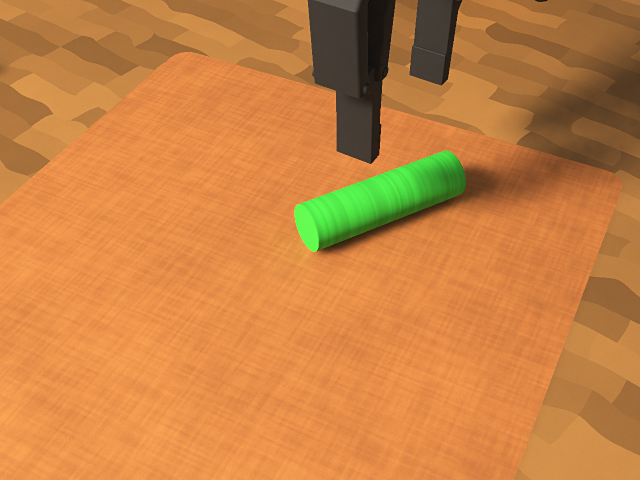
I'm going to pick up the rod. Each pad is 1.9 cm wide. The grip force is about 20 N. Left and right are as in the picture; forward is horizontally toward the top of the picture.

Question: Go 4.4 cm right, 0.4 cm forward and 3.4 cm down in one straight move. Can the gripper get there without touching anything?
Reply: Yes.
